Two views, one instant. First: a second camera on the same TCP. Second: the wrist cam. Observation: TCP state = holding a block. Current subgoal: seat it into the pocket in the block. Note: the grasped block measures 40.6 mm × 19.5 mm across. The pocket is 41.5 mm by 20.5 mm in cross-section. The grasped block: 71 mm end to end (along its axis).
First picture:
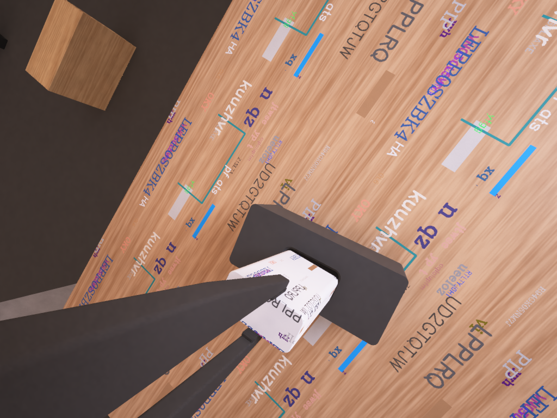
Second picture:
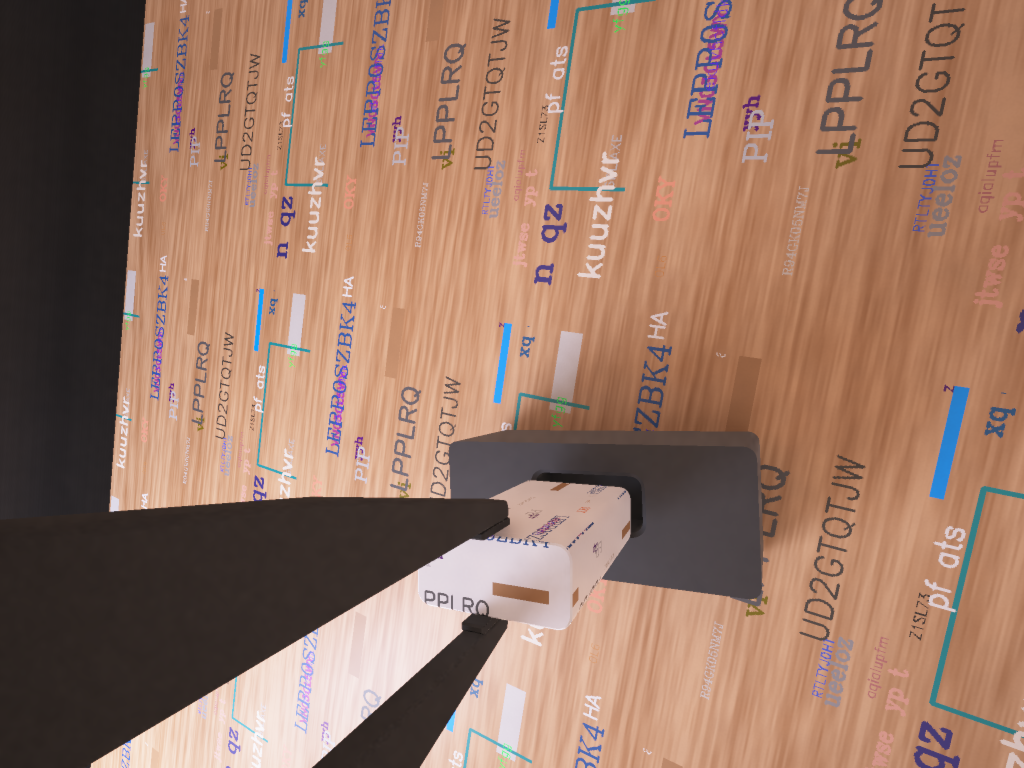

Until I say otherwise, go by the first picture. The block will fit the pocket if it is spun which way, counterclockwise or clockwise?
counterclockwise
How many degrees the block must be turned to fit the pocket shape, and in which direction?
2° counterclockwise
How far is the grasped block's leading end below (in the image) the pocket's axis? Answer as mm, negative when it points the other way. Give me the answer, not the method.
-0.3
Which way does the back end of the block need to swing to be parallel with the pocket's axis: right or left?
Right
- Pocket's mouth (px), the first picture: (306, 273)
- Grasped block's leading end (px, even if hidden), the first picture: (306, 275)
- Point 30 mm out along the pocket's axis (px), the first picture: (294, 283)
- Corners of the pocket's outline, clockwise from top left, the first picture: (286, 246), (340, 274), (327, 300), (275, 271)
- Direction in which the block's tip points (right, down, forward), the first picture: [0.39, 0.00, 0.92]
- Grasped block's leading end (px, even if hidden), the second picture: (574, 510)
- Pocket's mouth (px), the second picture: (585, 502)
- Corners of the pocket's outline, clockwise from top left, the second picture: (534, 472), (640, 477), (642, 534), (536, 524)
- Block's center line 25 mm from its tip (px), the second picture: (551, 527)
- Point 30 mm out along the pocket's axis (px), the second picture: (556, 523)
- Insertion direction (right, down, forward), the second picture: [0.44, -0.02, 0.90]
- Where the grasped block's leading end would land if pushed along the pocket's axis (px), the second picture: (581, 504)
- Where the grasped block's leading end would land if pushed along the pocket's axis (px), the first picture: (309, 273)
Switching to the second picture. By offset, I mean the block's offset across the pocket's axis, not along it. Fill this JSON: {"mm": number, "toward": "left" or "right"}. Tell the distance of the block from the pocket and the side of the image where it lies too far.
{"mm": 1.5, "toward": "left"}
